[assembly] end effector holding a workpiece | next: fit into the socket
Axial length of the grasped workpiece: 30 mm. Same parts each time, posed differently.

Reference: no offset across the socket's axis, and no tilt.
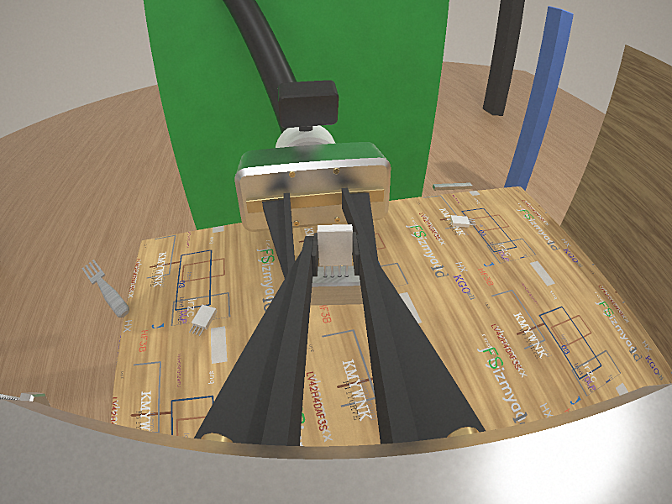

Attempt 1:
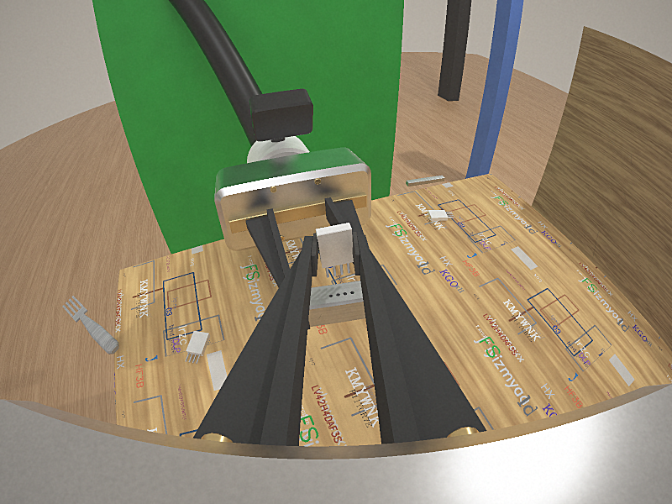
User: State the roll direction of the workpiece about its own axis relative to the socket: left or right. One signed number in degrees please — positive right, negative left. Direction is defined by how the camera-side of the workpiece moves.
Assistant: 2.3

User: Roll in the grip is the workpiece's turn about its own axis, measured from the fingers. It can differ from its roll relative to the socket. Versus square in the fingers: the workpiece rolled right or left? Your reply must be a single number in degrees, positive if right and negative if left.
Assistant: 10.7

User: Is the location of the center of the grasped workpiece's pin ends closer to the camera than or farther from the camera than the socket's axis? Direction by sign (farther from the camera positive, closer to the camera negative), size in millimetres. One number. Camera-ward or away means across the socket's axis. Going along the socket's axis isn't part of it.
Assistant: 8
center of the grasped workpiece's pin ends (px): [338, 274]
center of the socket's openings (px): [341, 294]

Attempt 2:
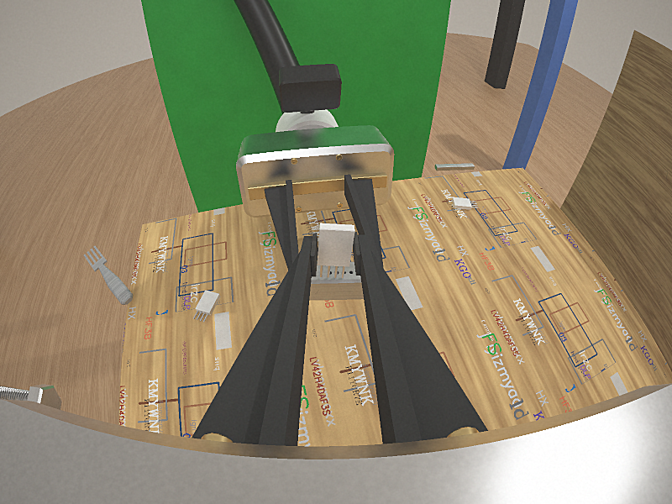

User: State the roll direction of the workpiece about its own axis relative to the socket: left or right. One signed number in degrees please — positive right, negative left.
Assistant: 0.0

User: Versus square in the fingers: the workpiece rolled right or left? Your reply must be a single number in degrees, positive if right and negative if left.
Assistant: 0.4

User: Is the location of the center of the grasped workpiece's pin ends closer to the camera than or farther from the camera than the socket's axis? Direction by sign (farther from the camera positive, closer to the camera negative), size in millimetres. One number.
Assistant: -3
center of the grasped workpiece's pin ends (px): [331, 276]
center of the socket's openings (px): [340, 272]

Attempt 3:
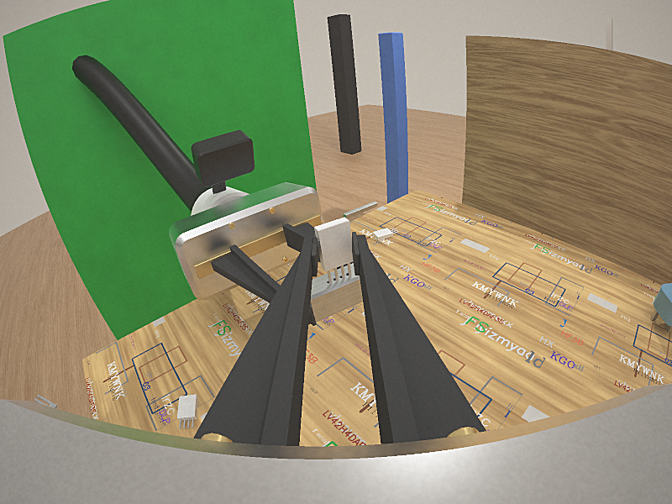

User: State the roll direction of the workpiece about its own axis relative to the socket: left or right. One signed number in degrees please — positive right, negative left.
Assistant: -2.0

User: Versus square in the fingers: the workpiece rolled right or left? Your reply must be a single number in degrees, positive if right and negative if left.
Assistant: 24.5

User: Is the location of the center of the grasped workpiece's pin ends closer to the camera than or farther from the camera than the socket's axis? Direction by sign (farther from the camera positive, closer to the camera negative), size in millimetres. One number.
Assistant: -2
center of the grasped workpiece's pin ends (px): [340, 280]
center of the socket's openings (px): [338, 278]

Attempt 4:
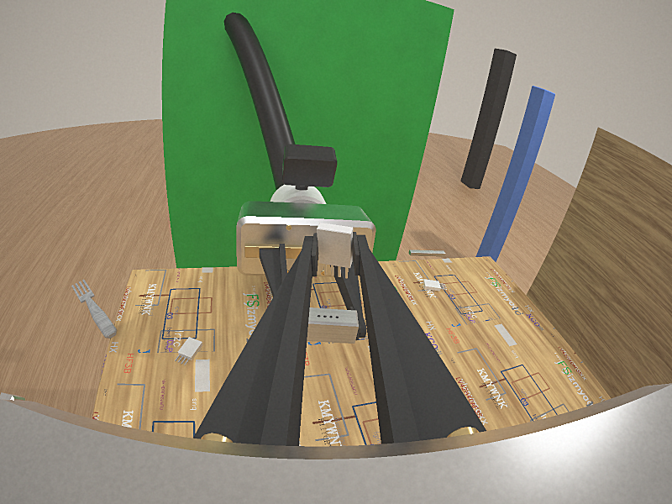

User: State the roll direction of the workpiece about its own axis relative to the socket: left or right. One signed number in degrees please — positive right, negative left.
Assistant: -15.0

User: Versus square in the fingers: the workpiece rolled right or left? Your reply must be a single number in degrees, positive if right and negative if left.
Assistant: -14.9

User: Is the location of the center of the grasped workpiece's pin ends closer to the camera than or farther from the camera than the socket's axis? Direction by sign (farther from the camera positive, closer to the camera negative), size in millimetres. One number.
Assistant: -8
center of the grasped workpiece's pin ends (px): [336, 275]
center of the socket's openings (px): [327, 316]

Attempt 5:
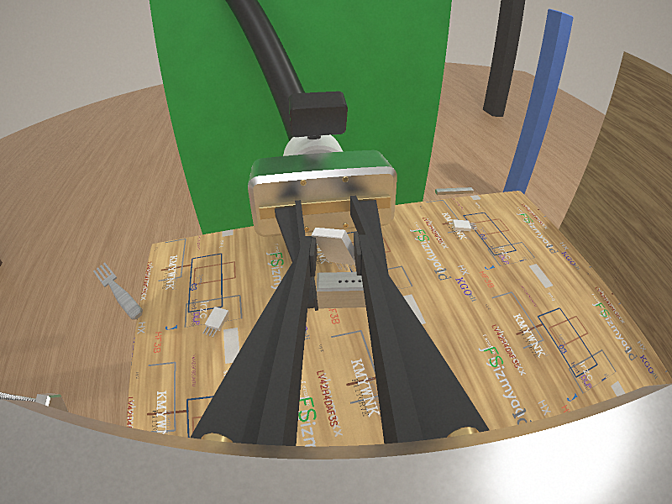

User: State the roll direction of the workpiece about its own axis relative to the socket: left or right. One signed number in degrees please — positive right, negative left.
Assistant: -25.1

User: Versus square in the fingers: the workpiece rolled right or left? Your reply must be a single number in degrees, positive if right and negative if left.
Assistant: -23.6

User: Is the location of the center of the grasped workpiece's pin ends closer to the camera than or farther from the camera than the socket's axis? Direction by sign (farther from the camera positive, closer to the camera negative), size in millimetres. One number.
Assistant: -4
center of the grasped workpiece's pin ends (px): [350, 270]
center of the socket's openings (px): [349, 281]

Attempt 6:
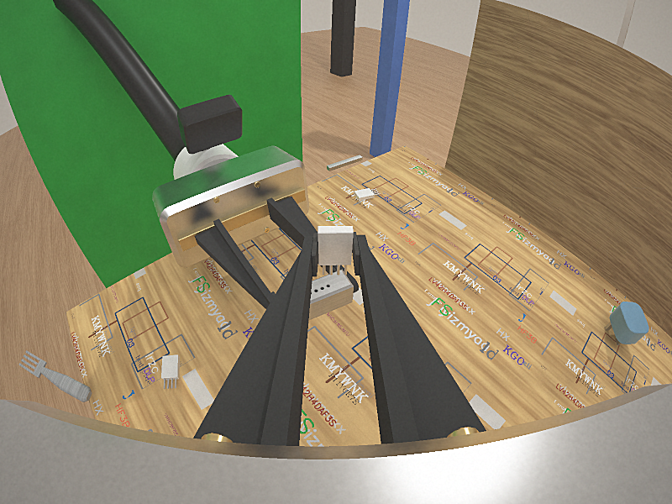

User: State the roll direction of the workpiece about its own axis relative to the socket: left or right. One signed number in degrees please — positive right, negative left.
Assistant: -26.2

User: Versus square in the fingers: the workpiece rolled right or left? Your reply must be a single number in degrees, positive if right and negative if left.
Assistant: -0.1
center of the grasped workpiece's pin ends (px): [334, 274]
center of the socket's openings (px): [319, 289]

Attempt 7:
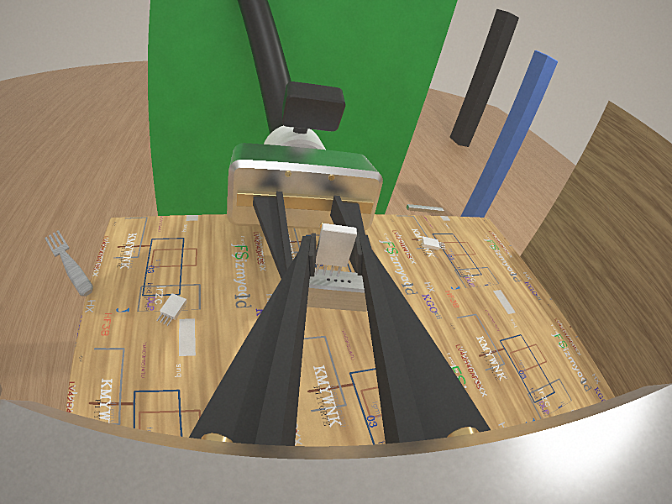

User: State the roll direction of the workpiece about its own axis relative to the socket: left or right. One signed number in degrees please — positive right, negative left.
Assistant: -0.5

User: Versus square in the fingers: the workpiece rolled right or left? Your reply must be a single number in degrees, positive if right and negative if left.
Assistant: 0.7
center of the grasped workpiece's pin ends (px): [327, 274]
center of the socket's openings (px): [338, 280]
